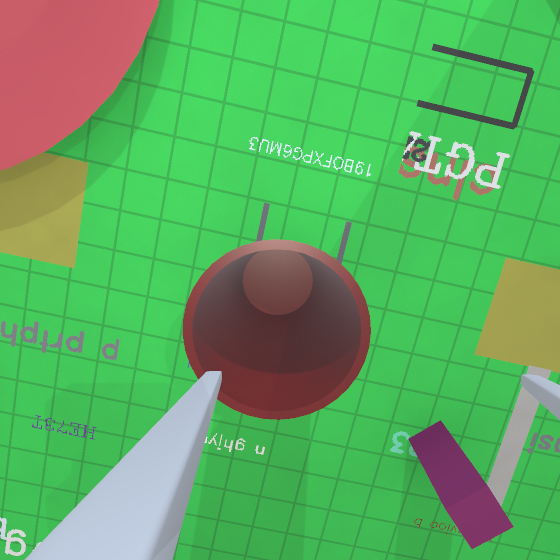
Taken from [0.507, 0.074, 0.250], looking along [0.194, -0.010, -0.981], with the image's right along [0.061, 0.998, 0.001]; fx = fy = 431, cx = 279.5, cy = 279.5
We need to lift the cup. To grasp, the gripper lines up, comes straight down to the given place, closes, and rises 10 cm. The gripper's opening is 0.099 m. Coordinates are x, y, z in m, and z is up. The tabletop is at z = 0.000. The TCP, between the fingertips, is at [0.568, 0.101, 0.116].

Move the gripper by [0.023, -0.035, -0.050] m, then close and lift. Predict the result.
A finger catches its edge, and pushes it aside.
